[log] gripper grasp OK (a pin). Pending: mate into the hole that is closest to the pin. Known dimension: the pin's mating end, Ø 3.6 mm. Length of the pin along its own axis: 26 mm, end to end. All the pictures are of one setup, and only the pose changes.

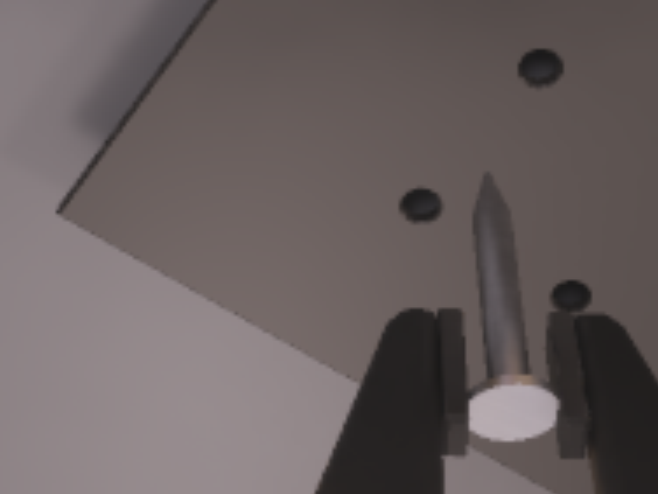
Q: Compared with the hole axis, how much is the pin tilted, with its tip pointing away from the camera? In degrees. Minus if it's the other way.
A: -15

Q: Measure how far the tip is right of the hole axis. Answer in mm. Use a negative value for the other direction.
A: -6.3
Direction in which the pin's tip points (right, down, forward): [-0.02, -0.72, 0.69]

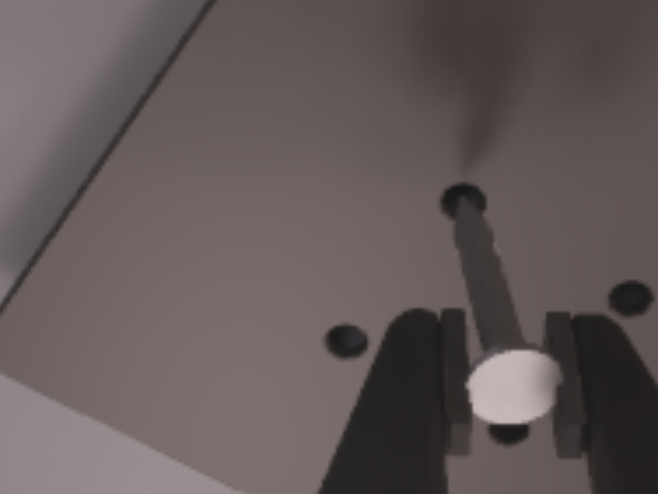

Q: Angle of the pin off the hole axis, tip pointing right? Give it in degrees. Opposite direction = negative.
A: -7

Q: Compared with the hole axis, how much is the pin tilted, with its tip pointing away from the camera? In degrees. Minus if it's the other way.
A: -3
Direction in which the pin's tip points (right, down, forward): [-0.10, -0.55, 0.83]

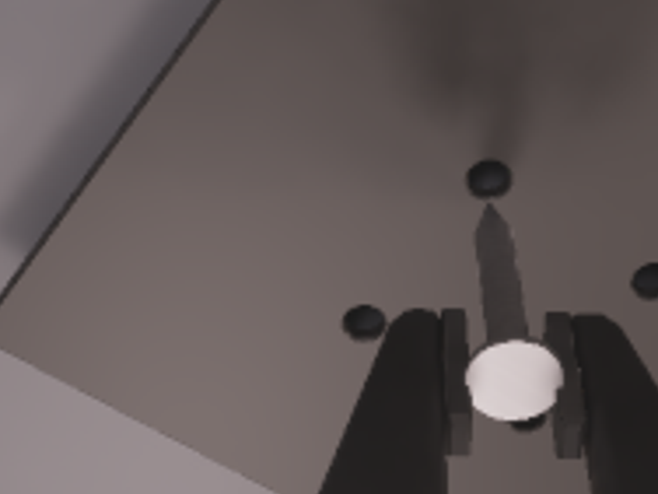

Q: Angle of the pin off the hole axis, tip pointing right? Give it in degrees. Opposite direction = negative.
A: 0

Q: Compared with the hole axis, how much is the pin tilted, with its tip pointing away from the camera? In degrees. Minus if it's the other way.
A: 0

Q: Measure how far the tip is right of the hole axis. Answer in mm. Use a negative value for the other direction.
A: -0.3
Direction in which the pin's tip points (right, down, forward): [0.00, -0.50, 0.87]

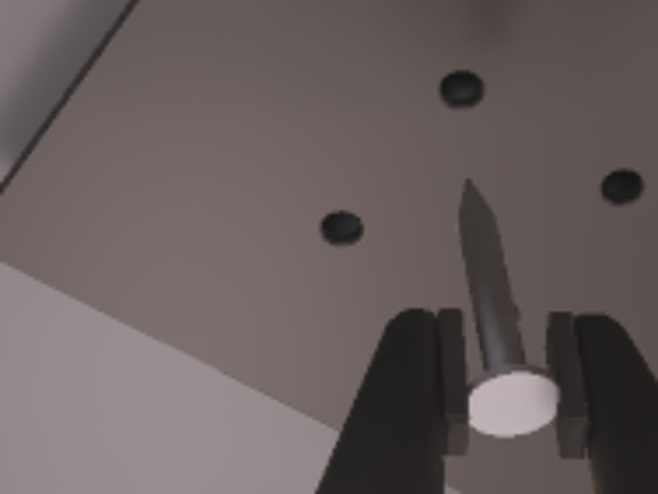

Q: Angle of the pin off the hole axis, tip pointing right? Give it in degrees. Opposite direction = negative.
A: -3

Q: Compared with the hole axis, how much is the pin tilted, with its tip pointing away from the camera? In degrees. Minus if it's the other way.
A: -8
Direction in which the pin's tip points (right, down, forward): [-0.08, -0.67, 0.74]

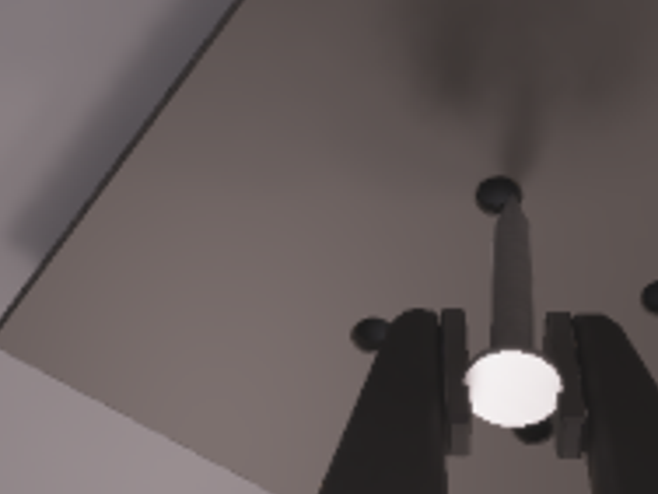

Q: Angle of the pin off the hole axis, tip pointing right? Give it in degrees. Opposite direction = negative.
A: 4

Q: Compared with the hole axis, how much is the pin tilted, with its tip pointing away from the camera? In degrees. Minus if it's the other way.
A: -2

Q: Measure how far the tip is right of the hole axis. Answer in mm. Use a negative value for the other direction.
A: 1.3
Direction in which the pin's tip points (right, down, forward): [0.08, -0.55, 0.83]

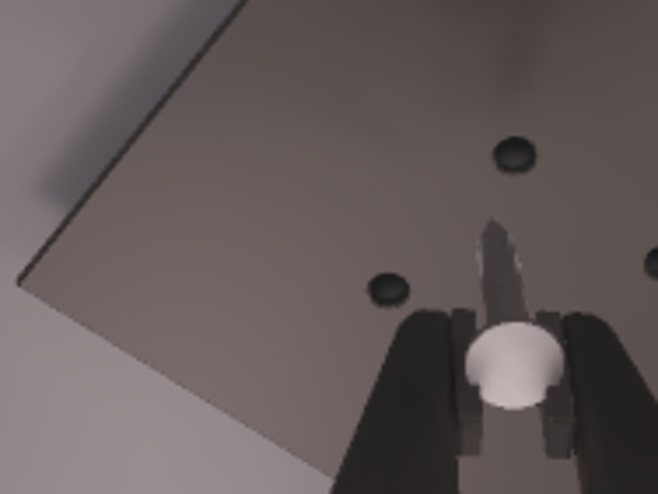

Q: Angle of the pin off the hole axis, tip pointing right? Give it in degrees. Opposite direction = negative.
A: -1

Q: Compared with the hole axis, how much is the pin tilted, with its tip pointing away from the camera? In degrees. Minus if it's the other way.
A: 5

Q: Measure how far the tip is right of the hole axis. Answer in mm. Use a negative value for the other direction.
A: -3.0
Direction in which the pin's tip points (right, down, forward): [0.01, -0.39, 0.92]

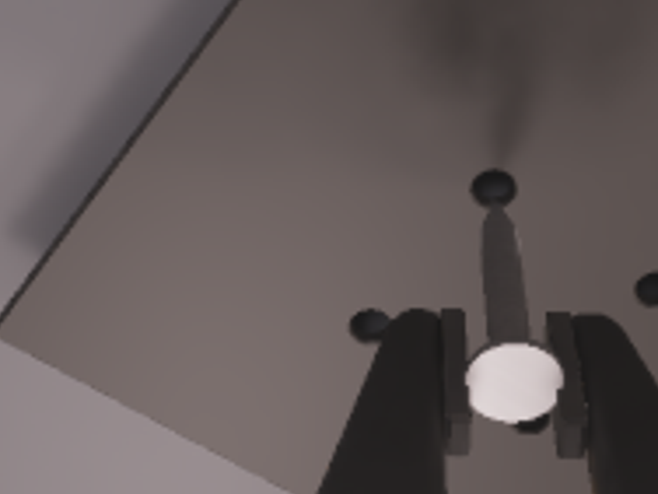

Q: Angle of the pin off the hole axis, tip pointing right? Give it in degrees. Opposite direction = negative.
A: 0

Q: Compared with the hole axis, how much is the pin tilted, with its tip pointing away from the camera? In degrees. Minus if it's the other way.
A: 0

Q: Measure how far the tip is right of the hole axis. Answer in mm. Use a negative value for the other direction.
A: 0.0
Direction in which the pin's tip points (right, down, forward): [0.02, -0.52, 0.86]
